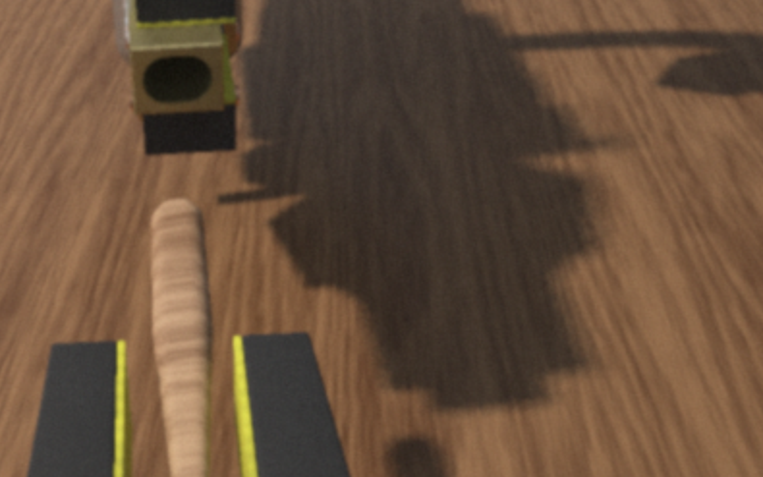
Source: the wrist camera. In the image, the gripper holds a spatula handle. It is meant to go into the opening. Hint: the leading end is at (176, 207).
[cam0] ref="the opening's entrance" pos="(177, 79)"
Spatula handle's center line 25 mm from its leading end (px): (180, 287)
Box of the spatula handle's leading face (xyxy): [161, 198, 191, 217]
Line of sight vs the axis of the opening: 24 degrees
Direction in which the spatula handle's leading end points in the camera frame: [0.02, -0.56, 0.83]
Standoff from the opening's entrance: 5.2 mm
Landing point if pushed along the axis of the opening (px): (175, 193)
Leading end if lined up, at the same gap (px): (178, 92)
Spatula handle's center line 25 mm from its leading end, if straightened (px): (180, 287)
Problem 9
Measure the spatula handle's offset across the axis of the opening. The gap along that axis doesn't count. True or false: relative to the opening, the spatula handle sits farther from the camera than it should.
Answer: True
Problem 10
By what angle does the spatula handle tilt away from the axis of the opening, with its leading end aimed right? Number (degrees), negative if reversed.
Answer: 0
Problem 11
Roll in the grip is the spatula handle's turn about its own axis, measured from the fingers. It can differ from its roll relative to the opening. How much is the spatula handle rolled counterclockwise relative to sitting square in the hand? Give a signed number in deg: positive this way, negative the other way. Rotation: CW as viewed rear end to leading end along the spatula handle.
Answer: 6
